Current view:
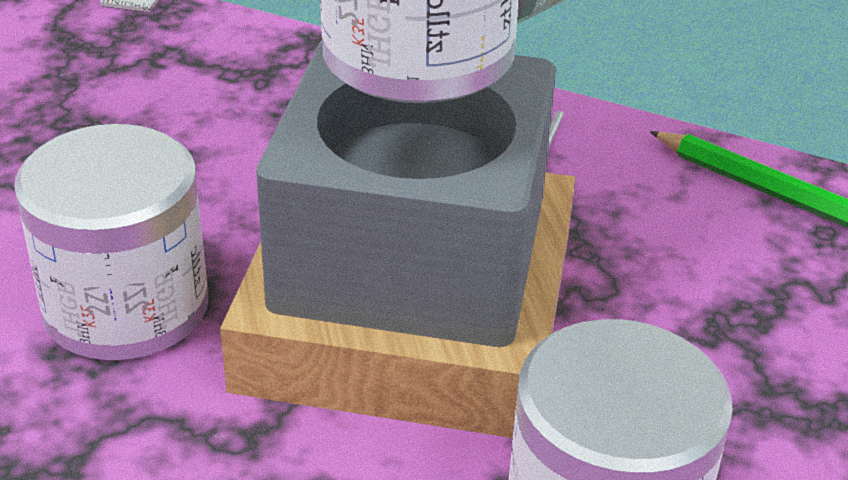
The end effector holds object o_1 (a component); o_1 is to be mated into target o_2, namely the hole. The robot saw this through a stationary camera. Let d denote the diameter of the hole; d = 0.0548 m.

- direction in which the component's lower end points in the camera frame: [-0.01, 0.78, 0.63]
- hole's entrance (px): (416, 120)

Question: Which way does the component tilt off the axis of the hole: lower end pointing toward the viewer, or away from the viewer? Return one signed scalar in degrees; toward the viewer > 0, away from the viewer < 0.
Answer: 0
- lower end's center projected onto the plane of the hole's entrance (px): (417, 122)
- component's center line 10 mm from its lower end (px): (419, 21)

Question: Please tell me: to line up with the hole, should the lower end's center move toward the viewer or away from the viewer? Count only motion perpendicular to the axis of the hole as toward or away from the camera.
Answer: away
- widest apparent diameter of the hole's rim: 199 px
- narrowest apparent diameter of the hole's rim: 110 px
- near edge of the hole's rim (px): (415, 178)
